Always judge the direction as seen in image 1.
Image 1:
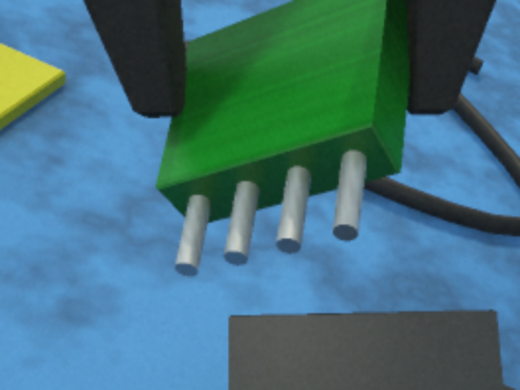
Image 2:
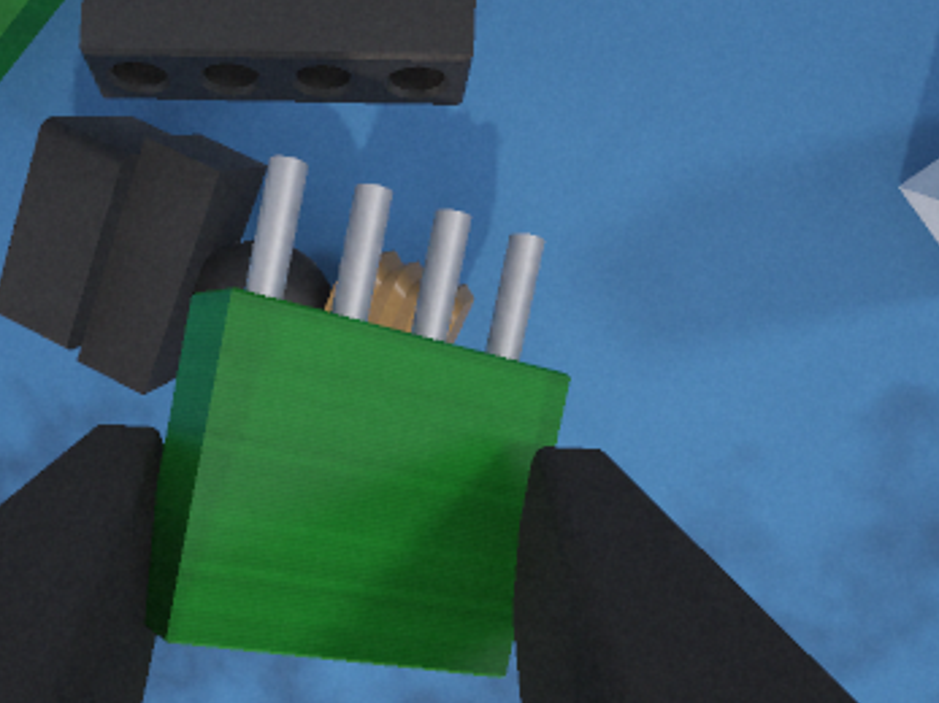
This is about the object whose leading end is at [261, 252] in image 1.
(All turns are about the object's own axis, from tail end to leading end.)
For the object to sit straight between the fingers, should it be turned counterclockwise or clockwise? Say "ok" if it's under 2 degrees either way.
clockwise
